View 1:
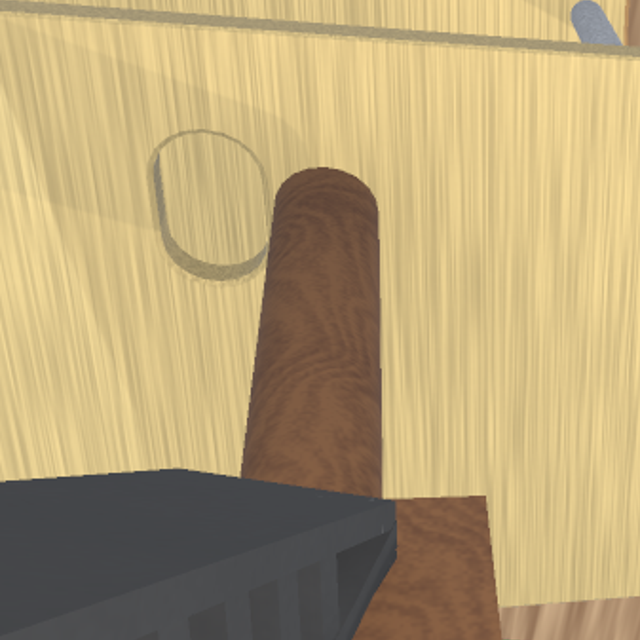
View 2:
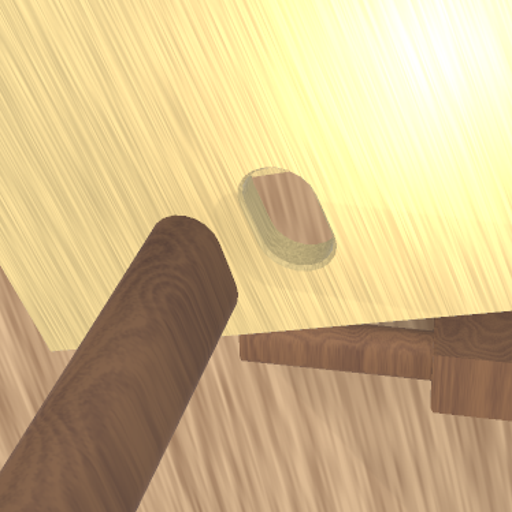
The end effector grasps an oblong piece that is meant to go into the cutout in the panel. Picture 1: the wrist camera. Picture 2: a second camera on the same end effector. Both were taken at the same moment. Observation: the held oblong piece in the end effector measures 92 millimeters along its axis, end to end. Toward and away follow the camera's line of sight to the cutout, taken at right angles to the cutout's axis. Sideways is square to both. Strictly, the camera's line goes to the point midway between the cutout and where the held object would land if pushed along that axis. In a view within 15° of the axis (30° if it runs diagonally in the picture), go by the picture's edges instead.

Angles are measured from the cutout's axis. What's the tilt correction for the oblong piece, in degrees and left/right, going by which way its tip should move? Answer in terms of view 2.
3° left
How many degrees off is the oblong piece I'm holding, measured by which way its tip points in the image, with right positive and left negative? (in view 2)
3°
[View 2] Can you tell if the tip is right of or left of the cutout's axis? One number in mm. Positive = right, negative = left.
-9.7
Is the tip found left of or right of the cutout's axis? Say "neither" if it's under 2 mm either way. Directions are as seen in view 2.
left
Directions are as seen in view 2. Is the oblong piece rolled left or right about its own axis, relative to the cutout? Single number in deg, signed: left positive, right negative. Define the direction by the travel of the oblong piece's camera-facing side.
-1
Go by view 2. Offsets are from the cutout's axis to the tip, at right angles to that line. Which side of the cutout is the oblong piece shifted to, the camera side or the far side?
The far side, 7.9 mm.
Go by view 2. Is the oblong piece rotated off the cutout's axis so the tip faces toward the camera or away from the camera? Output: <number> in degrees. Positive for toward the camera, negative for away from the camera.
-4
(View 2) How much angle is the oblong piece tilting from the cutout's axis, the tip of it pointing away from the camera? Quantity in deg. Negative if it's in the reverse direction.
4
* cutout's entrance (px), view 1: (211,211)
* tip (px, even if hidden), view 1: (328,237)
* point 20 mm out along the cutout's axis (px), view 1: (190,282)
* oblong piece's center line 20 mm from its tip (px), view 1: (323,327)
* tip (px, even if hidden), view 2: (195,264)
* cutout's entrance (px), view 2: (286,220)
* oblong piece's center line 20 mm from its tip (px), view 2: (143,358)
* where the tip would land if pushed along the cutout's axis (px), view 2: (211,230)
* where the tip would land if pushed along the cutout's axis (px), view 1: (330,213)
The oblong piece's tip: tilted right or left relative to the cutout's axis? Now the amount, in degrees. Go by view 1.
left, 1°
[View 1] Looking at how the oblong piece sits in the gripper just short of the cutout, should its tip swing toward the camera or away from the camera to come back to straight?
Its tip should swing 5° away from the camera.
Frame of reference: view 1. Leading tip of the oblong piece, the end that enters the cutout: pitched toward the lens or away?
Toward the lens
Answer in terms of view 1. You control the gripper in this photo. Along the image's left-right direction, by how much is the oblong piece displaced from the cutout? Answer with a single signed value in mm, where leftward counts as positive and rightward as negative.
-12.2 mm
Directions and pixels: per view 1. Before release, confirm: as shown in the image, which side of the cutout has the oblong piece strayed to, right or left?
Right
